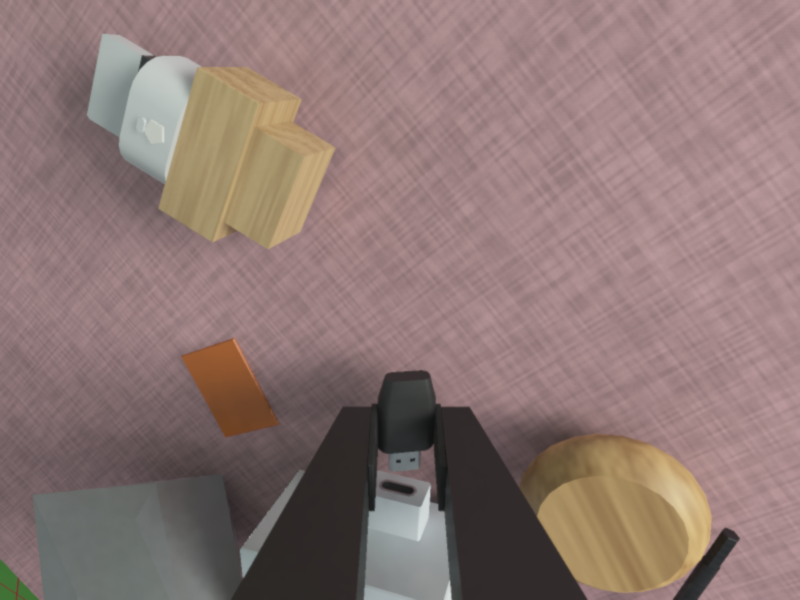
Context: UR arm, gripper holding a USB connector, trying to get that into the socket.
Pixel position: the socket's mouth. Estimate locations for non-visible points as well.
x=397, y=487
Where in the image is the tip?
x=404, y=468
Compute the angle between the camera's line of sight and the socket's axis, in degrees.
49°
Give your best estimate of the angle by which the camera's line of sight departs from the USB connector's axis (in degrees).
51°
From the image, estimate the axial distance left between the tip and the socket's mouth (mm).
5.8 mm
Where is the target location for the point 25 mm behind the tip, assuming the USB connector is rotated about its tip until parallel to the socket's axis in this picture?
x=407, y=384
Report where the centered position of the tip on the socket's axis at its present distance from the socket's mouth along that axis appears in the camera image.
x=398, y=469
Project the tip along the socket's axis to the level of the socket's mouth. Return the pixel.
x=403, y=486
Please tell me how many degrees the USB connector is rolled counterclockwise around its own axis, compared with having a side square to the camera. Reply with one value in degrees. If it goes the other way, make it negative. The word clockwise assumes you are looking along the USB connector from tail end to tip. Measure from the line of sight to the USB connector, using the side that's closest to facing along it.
12
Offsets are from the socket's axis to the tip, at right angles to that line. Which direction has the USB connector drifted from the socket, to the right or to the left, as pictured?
It has drifted to the right.
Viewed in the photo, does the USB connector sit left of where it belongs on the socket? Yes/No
No
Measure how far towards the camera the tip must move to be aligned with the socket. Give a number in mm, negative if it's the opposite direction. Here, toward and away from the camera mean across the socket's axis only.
0.8
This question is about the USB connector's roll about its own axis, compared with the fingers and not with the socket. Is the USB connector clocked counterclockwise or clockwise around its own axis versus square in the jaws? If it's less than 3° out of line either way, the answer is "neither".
Counterclockwise
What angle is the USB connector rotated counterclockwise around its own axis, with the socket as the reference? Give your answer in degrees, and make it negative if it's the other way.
28
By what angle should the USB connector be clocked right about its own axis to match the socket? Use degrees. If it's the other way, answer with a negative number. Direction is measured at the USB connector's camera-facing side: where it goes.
-28
